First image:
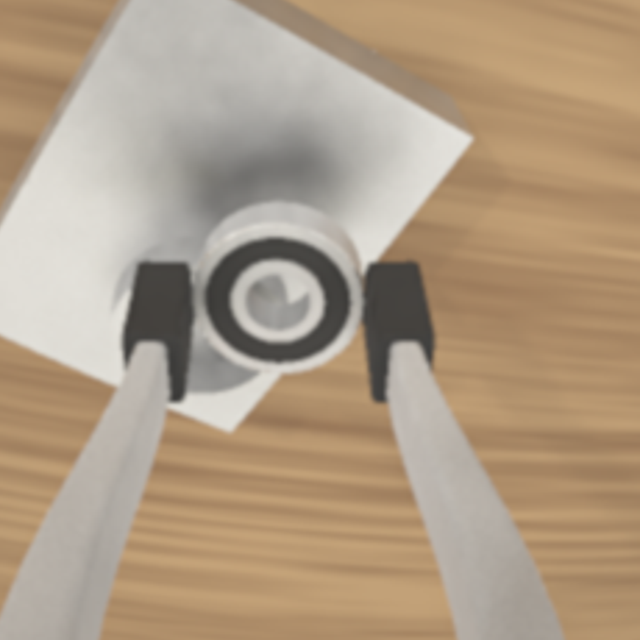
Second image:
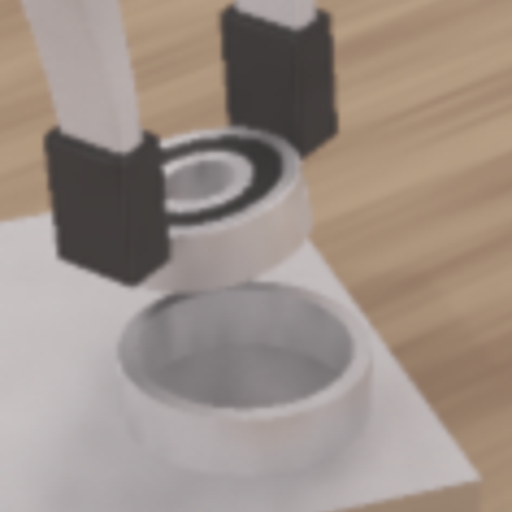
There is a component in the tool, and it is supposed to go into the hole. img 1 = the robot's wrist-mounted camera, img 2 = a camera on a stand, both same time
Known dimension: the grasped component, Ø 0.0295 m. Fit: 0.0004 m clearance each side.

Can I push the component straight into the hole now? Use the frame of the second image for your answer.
Not yet. Tilt the component's rear end 11° to the right, pivoting on its leading end. Move the component 4.4 mm to the right and 22.8 mm toward the viewer. Then push it straight in.

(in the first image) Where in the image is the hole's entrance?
[200, 338]

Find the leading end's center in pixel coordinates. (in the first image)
[280, 277]

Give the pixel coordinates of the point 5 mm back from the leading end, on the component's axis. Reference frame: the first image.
[278, 290]

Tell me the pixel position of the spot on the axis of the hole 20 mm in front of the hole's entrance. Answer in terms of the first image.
[200, 411]

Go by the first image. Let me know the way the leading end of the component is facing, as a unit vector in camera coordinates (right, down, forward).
[0.05, -0.27, 0.96]

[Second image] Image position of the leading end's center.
[212, 236]

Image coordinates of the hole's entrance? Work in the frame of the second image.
[244, 348]

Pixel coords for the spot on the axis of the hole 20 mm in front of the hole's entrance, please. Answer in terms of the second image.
[243, 223]

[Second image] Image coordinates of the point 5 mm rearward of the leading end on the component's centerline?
[204, 207]

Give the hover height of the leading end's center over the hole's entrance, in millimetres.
4.3 mm

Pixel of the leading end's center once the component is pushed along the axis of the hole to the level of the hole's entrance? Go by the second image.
[212, 262]

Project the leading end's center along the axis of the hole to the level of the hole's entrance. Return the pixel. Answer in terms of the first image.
[278, 263]

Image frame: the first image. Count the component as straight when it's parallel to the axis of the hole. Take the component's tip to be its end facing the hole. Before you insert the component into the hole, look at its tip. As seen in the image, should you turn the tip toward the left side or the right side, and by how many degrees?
The left side, 6 degrees

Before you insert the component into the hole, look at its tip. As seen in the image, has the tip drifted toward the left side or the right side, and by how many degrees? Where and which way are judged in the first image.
The right side, 6 degrees

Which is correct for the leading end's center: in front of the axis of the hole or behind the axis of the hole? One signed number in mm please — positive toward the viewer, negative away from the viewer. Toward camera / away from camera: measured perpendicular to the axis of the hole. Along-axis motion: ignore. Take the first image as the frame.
17.4

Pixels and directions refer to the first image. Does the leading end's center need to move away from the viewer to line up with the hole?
Yes
